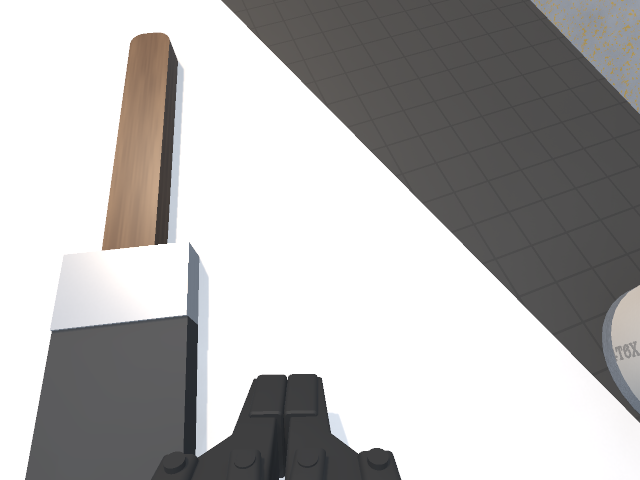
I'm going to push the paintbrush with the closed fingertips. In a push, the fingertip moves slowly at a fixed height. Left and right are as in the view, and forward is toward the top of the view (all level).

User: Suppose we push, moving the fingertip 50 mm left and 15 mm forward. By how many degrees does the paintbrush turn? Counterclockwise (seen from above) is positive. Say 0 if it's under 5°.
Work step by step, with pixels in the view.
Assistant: The push goes from (288, 404) to (132, 354).
In the view, it goes mostly left.
The center of mass is at (135, 247).
The push's line passes below the center of mass.
Pushing left, below the center of mass, turns it clockwise.
Answer: -16
